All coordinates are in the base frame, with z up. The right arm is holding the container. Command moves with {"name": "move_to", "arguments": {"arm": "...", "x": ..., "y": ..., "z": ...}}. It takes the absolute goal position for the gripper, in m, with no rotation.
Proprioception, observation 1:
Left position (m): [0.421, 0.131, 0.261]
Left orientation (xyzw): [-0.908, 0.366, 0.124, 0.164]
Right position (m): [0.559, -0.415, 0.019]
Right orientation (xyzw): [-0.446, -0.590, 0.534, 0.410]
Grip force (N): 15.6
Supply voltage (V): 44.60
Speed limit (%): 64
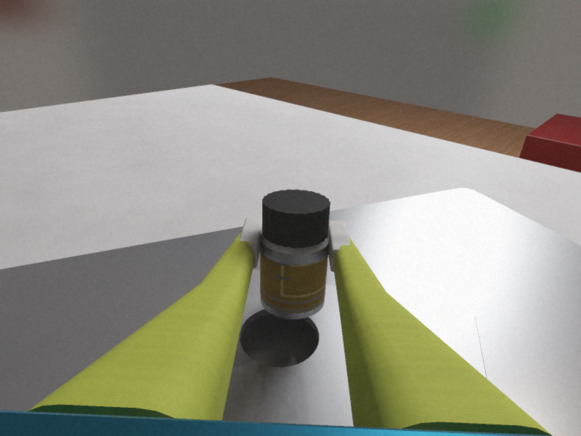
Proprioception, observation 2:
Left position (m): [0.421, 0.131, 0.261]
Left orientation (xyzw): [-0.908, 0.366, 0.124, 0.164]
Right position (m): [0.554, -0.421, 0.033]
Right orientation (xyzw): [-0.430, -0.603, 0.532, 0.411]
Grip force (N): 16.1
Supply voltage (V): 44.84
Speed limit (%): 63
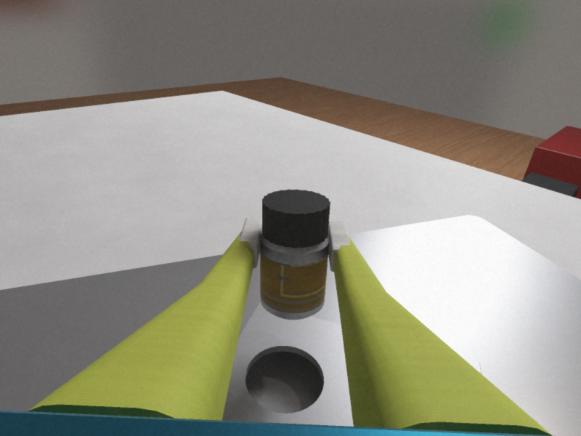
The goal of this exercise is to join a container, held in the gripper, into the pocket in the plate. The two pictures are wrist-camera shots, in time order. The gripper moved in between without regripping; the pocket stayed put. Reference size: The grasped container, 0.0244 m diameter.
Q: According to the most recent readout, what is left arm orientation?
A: [-0.908, 0.366, 0.124, 0.164]
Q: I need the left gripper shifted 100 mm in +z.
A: {"name": "move_to", "arguments": {"arm": "left", "x": 0.421, "y": 0.131, "z": 0.361}}
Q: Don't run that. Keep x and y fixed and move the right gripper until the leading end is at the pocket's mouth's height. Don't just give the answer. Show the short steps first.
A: Now at [0.554, -0.421, 0.033]
Move by [0.000, 0.000, -0.018]
x: 0.554 + 0.000 = 0.554
y: -0.421 + 0.000 = -0.421
z: 0.033 - 0.018 = 0.015
So: {"name": "move_to", "arguments": {"arm": "right", "x": 0.554, "y": -0.421, "z": 0.015}}
